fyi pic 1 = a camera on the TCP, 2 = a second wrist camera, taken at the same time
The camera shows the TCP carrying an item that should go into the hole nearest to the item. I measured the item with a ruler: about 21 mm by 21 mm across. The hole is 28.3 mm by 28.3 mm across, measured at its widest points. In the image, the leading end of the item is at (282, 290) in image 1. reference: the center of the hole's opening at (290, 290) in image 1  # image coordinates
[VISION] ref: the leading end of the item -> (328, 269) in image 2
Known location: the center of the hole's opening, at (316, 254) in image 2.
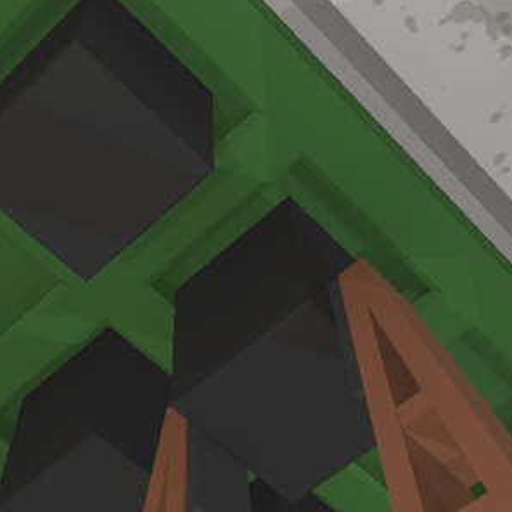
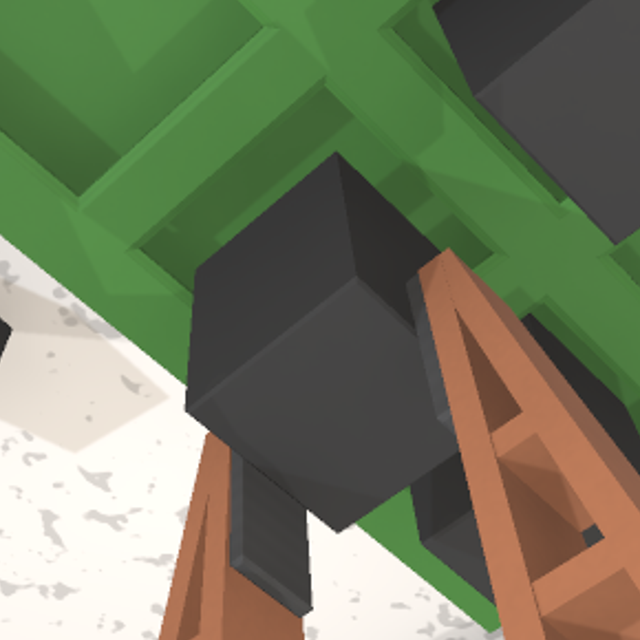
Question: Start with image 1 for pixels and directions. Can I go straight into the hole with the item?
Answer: Yes. It's lined up and straight, so guide it straight in.
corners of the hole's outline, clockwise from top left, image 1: (148, 288), (299, 161), (432, 293), (282, 402)
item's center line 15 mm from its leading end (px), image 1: (291, 355)
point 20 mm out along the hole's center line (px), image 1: (304, 379)
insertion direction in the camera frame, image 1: [0.02, -0.47, 0.88]
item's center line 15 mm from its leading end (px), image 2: (338, 348)
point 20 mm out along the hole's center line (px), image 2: (328, 360)
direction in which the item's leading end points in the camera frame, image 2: [0.02, -0.47, 0.88]
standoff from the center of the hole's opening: 1.5 mm
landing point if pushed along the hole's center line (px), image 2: (327, 262)
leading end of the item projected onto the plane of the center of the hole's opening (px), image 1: (281, 284)
